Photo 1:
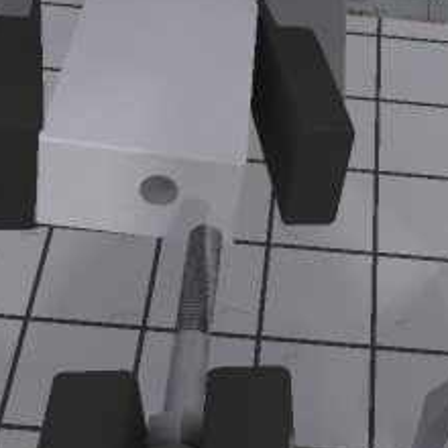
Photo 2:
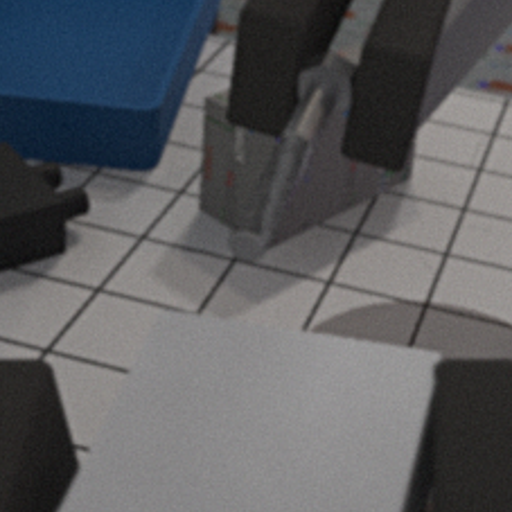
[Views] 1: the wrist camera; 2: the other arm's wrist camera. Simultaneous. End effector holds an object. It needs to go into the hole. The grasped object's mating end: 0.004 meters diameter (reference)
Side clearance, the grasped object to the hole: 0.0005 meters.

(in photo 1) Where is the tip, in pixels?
[205, 235]
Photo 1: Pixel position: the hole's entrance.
[158, 190]
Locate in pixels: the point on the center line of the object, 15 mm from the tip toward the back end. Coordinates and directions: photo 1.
[193, 331]
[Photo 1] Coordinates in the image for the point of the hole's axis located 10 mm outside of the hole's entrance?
[149, 242]
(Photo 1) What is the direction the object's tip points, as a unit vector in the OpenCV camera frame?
[-0.01, -0.59, 0.81]
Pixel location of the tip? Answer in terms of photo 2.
[245, 248]
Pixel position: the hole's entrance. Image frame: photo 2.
[277, 368]
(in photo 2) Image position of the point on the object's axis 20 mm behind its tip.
[304, 129]
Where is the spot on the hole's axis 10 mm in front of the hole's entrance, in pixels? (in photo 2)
[307, 290]
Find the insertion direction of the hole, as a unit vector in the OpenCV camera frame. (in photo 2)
[-0.20, 0.60, -0.77]
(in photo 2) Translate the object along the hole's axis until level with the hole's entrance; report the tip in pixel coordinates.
[207, 332]
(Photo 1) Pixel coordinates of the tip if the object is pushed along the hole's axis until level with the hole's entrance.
[212, 177]
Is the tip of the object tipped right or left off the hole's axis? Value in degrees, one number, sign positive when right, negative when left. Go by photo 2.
-1
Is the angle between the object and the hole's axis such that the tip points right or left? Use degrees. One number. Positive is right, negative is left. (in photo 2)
-1
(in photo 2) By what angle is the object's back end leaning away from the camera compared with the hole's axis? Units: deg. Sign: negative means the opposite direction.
2
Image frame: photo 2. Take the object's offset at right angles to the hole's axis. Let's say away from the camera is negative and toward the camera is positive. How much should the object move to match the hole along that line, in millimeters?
-0.9 mm
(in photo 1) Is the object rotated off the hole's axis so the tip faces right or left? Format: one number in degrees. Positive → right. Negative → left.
1
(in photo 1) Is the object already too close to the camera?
Yes
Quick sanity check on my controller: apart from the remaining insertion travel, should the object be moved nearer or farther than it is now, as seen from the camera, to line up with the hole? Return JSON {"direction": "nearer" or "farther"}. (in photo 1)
{"direction": "farther"}
